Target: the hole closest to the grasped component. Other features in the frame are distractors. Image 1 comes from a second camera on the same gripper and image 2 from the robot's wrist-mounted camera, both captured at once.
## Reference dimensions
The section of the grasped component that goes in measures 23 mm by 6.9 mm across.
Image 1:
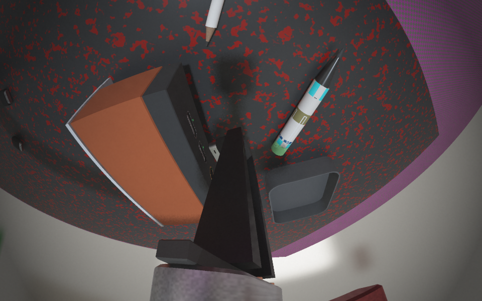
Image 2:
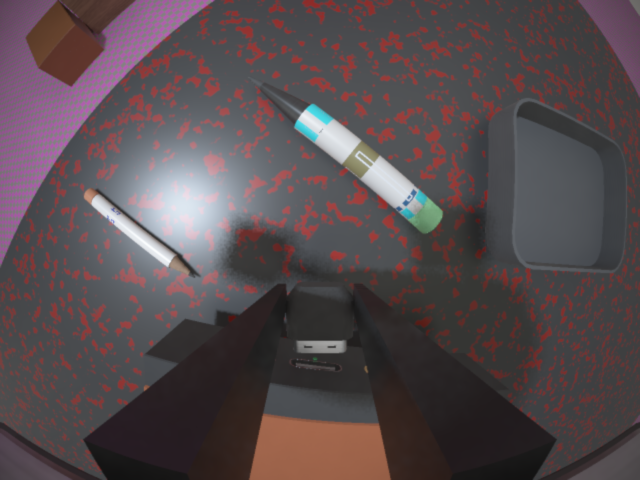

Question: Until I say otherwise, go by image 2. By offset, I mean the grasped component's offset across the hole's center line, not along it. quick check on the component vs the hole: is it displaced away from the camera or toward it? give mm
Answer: toward the camera, 4 mm
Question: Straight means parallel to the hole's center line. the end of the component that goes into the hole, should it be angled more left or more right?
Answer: left
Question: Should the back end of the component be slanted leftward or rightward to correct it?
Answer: It should be slanted rightward.
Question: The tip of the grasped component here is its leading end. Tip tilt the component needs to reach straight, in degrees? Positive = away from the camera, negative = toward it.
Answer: -6°
